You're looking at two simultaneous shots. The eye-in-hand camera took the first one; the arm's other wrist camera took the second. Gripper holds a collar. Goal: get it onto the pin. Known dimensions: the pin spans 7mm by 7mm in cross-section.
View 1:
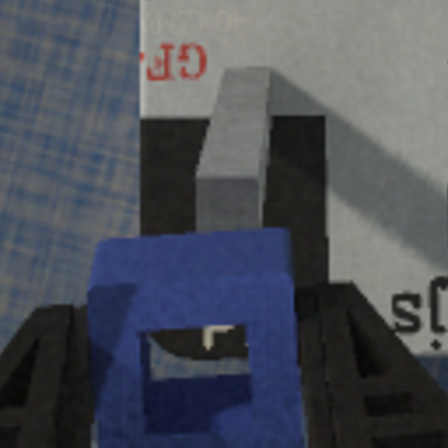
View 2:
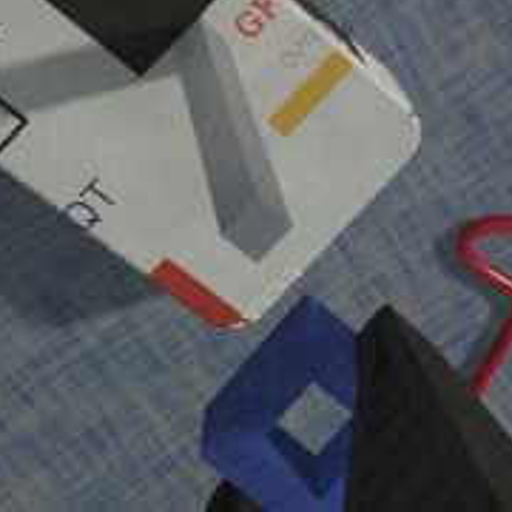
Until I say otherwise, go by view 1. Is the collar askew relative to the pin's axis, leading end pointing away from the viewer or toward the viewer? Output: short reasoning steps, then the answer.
Leading end at (199,326)
10 mm back along its center line: (195,395)
If it were straight, that would be at (191,369)
The difference has a component of 25.6 px away from the viewer
At about 13.01 px/mm, that's 25.6 / 13.01 = 2.0 mm
Its tail end leans asin(2.0 / 10) = 12° that way, so its leading end points toward the viewer
=> toward

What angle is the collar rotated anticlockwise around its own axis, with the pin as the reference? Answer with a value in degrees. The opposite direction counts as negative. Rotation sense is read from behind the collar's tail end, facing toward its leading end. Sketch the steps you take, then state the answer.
Across its leading end, its midline runs from (102,333) to (296,319)
Matched to the pin, that would run from (102,329) to (296,324)
So it's rolled about 3° anticlockwise
=> 3

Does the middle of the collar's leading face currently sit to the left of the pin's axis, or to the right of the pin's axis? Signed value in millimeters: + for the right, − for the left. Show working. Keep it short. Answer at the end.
Leading end at (199,326), pin at (226,210)
Gap along the axis ≈ 35.6 mm
Pushed straight on, it lands at (220,213)
Its miss has a component of 5.3 px to the left
Scale that way ≈ 9.0 px/mm
Offset = 5.3 / 9.0 = 0.6 mm
=> -0.6
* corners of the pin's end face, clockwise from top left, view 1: (195,177), (258,176), (259,243), (195,244)
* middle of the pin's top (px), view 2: (257,230)
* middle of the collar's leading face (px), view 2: (313,398)
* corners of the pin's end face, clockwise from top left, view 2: (257,196), (293,225), (257,264), (220,235)
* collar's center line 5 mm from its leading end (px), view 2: (315,425)
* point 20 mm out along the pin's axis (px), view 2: (284,319)
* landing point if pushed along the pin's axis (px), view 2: (259,225)

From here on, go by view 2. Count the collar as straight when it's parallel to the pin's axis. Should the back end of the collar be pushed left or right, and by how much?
Right, 7°

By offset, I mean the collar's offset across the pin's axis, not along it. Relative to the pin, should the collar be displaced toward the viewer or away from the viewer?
Away from the viewer

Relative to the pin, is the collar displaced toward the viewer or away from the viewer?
Toward the viewer
